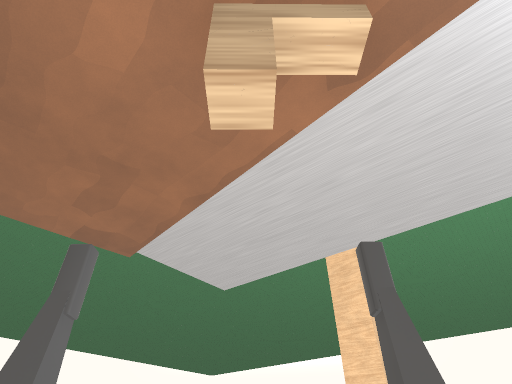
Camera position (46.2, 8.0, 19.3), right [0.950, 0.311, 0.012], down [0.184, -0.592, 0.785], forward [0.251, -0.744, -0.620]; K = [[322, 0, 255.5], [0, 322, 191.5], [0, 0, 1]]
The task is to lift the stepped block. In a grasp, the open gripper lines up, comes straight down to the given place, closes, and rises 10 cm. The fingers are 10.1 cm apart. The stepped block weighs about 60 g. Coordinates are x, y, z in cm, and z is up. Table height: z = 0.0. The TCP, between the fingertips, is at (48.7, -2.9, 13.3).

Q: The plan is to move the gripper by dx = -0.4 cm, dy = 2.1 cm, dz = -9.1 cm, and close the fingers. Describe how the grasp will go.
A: It's held firmly, and lifts cleanly.

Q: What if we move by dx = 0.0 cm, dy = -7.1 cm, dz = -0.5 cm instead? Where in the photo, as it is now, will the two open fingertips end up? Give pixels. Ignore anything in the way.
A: (106, 298) and (286, 296)

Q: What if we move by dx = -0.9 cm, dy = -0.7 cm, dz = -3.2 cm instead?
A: (97, 190) and (318, 189)

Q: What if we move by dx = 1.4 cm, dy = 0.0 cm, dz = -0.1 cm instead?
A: (135, 250) and (387, 248)
